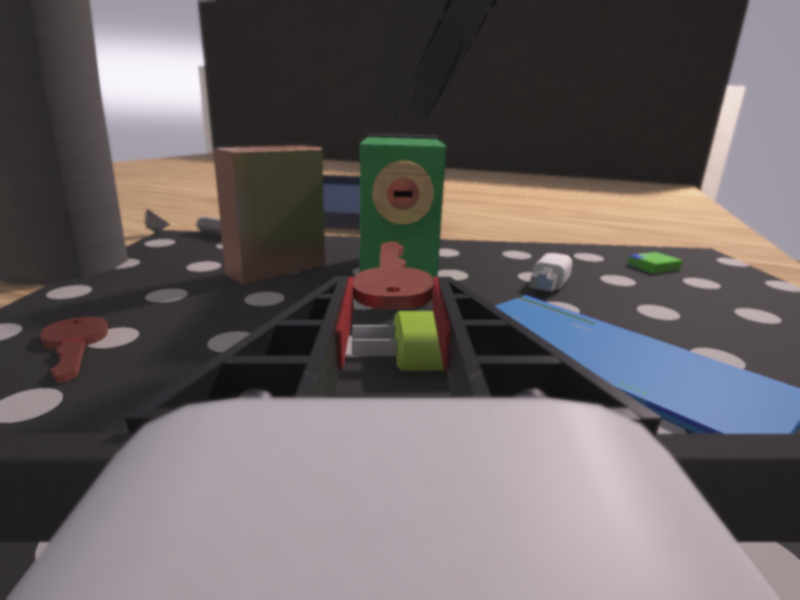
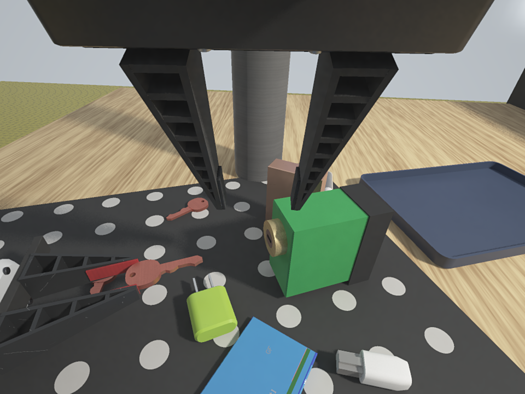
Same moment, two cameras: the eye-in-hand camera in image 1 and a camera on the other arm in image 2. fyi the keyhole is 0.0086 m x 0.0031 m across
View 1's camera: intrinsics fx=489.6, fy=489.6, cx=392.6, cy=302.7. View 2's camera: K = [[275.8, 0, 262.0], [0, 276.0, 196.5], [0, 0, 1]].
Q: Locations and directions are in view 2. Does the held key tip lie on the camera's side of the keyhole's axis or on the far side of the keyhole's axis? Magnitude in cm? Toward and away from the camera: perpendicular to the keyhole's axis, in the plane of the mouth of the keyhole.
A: far side, 1.0 cm
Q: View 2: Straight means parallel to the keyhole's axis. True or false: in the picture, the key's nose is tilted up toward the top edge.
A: True
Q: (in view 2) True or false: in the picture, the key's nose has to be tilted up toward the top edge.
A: False
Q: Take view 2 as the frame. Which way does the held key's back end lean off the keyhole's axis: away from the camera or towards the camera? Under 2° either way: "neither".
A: neither
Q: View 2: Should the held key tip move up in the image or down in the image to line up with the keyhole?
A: up
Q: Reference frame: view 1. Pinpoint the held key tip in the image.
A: [393, 245]
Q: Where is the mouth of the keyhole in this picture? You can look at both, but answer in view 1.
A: [403, 194]
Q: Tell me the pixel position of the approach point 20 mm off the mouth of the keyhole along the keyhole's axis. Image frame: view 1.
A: [403, 201]
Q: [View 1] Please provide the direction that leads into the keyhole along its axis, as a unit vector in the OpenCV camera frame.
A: [0.01, -0.37, 0.93]
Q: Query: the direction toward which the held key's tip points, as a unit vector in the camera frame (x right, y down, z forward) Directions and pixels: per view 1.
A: [0.00, -0.40, 0.92]
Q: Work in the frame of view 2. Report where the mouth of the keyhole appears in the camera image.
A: [269, 238]
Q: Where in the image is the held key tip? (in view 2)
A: [202, 259]
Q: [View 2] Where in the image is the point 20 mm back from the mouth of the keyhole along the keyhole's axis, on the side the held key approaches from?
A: [243, 244]
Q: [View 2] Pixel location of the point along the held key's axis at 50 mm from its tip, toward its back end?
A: [128, 277]
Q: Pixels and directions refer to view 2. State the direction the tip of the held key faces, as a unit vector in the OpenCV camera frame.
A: [0.95, -0.19, 0.26]
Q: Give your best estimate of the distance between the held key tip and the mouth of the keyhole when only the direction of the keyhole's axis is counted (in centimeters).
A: 4.9 cm
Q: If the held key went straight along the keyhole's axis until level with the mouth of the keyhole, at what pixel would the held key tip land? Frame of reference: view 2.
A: [267, 245]
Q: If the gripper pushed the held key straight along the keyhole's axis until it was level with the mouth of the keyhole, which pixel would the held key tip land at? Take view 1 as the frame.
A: [394, 217]
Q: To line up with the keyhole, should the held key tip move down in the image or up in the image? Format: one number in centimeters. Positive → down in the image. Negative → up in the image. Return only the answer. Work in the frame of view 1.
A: -1.1
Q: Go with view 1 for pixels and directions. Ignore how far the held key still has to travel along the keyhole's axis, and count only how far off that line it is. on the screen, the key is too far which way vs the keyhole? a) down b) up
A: a
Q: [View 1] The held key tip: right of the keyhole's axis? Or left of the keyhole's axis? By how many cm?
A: left, 0.4 cm
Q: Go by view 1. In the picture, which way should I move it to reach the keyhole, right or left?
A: right
